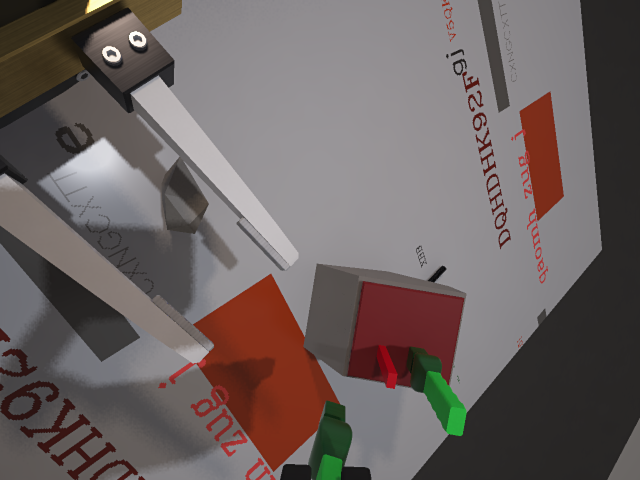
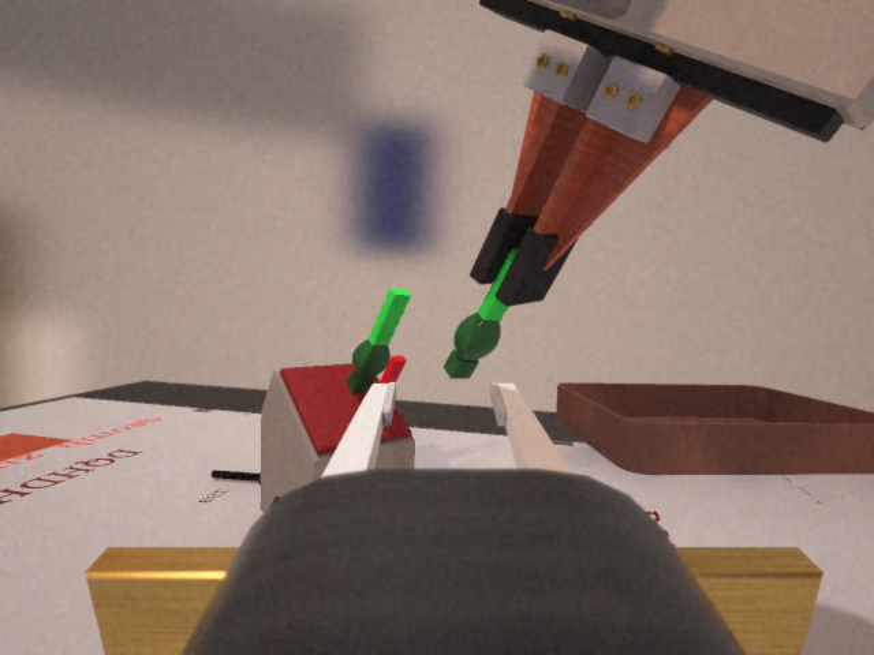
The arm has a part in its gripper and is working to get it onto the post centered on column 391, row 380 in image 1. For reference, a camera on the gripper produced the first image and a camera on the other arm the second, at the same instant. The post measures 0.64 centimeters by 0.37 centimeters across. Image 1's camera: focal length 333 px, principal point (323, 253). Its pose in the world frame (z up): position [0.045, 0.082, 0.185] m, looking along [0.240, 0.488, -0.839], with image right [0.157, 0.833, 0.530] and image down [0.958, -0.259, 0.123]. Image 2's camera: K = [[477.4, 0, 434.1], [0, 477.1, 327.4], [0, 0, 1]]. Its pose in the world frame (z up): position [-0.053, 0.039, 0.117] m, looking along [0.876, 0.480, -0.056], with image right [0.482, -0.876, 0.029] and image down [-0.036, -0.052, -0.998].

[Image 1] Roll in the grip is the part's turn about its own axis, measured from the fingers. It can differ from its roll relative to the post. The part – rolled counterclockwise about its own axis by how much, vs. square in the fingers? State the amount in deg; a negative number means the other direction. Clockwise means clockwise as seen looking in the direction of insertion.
-15
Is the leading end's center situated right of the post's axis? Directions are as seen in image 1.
No
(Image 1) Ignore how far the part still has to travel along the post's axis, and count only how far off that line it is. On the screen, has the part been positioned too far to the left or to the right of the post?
It has been positioned too far to the left.
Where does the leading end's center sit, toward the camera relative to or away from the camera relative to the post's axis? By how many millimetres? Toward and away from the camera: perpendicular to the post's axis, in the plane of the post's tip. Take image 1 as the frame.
Away, 6 mm
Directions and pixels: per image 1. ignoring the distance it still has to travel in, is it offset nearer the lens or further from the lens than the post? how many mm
further from the lens, 6 mm
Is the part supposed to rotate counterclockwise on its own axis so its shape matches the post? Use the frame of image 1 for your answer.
Yes
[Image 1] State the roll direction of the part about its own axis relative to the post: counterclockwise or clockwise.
Clockwise
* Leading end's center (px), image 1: (332, 415)
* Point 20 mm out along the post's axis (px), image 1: (400, 404)
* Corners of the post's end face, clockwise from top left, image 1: (388, 372), (397, 374), (394, 389), (386, 387)
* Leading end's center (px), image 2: (456, 372)
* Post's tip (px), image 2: (399, 358)
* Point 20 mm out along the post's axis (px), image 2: (415, 325)
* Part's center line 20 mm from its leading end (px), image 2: (475, 338)
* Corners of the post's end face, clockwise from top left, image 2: (391, 356), (403, 355), (406, 360), (395, 361)
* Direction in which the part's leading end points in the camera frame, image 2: [-0.40, 0.77, 0.49]
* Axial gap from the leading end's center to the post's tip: 11 mm
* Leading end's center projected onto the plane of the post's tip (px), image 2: (446, 389)
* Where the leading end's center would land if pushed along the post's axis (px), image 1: (332, 402)
